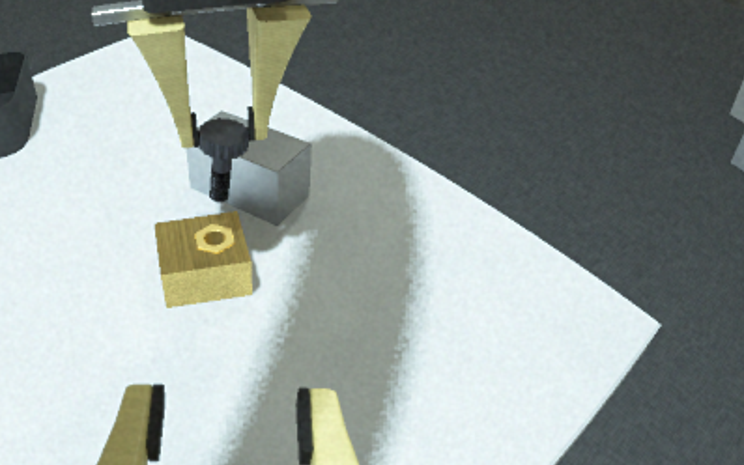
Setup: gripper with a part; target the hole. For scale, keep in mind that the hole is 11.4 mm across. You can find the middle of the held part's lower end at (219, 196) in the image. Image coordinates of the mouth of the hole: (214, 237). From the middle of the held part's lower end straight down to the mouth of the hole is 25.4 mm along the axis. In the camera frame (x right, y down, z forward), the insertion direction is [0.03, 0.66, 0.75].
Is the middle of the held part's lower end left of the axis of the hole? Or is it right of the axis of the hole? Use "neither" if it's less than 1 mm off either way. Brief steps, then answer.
Bottom at (219, 196), hole at (214, 237)
Gap along the axis ≈ 25.4 mm
Pushed straight in, it lands at (221, 234)
Its miss has a component of 7.3 px right
Scale that way ≈ 1.89 px/mm
Offset = 7.3 / 1.89 = 3.9 mm
Answer: right
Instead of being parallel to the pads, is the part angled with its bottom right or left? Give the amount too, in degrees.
left, 6°
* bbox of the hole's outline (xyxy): [203, 230, 225, 244]
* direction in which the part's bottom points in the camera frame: [-0.08, 0.65, 0.76]
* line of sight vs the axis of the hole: 48°
